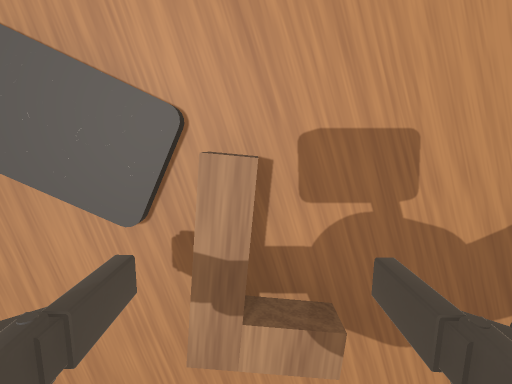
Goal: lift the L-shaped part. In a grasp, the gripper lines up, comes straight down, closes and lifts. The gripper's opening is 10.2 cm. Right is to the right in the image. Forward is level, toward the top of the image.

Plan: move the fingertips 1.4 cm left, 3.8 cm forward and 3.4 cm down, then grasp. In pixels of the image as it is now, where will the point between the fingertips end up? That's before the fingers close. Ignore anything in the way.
(227, 178)

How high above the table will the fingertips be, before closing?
1.5 cm

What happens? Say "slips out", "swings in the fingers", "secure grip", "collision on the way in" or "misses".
secure grip

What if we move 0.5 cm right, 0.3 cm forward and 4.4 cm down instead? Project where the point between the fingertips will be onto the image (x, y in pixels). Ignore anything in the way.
(263, 236)

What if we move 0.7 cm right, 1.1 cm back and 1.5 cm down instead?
(268, 281)

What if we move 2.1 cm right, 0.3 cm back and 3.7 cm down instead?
(291, 251)

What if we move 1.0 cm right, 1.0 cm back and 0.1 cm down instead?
(276, 296)

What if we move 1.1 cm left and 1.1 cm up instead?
(225, 288)

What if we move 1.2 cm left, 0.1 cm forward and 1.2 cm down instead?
(228, 262)

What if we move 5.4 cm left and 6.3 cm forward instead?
(117, 126)

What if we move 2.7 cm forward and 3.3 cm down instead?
(254, 199)
